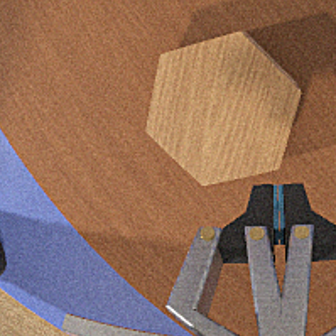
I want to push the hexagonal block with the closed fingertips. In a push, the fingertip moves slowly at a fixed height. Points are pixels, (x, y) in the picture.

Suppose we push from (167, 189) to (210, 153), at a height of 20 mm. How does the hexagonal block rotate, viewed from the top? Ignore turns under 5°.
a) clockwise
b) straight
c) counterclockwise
c
